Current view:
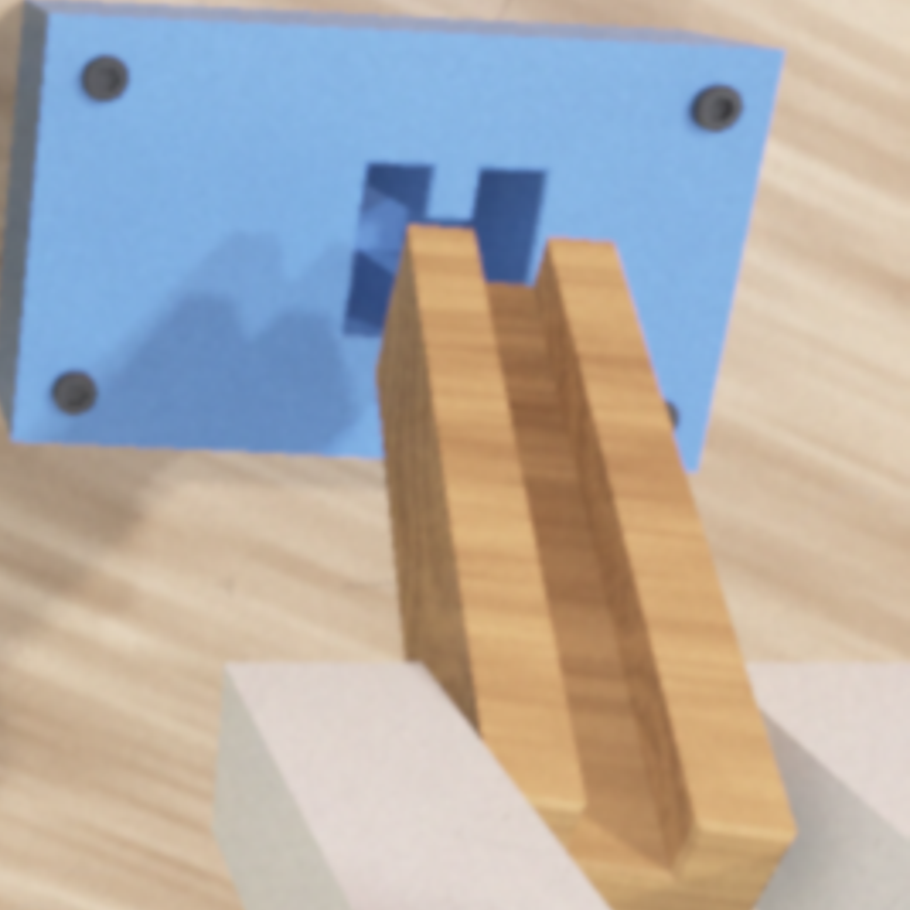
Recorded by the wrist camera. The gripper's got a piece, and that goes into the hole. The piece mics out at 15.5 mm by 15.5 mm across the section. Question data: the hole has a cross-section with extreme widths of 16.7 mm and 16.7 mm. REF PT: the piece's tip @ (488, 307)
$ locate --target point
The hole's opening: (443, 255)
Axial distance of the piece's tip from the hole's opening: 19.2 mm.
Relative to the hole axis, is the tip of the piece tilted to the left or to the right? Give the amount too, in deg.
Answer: Right, 12 deg
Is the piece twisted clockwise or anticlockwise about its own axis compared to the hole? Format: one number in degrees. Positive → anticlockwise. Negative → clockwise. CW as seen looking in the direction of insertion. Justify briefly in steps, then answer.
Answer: Across its tip, its midline runs from (390, 298) to (588, 315)
Matched to the hole, that would run from (391, 294) to (587, 319)
So it's rolled about 3° anticlockwise
=> +3
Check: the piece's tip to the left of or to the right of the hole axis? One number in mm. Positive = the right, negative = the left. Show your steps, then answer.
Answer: Tip at (488, 307), hole at (443, 255)
Gap along the axis ≈ 19.2 mm
Pushed straight in, it lands at (406, 252)
Its miss has a component of 37.5 px to the left
Scale that way ≈ 10.63 px/mm
Offset = 37.5 / 10.63 = 3.5 mm
=> -3.5
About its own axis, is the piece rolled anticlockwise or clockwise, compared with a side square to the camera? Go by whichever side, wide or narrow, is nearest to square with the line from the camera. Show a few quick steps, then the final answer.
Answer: Across its tip, its midline runs from (390, 298) to (588, 315)
Square to the camera, that would run from (390, 323) to (590, 289)
So it's rolled about 20° clockwise
=> Clockwise
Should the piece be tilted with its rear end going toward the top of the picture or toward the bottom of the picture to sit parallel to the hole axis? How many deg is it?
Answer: Up, 23 deg
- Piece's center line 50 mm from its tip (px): (589, 820)
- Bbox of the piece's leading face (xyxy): [374, 224, 613, 385]
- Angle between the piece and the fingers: 26 deg
